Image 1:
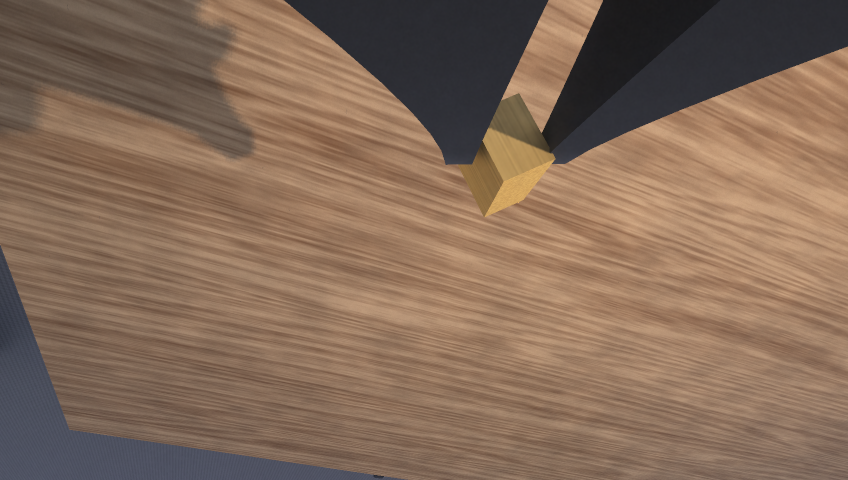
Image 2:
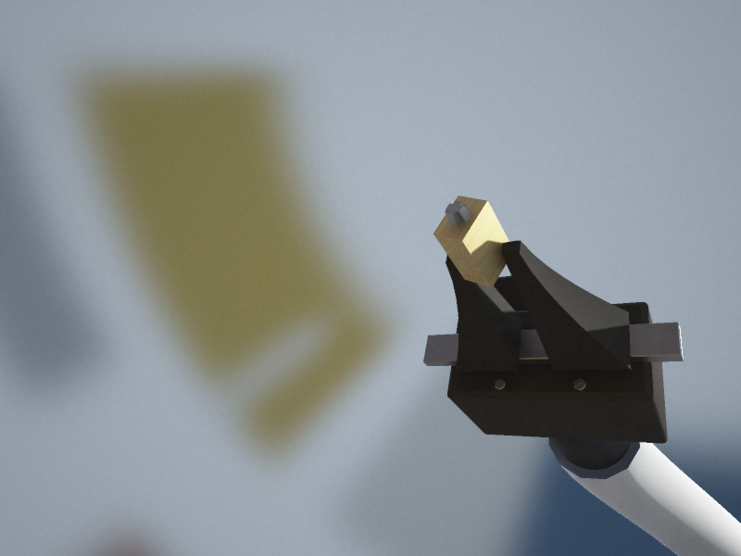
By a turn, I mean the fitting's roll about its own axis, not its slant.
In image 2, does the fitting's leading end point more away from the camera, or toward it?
toward

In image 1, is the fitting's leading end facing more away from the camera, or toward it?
away

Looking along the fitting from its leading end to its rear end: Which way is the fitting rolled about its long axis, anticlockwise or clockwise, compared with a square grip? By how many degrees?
24° clockwise

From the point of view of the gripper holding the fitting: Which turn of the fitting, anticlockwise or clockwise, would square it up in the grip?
clockwise
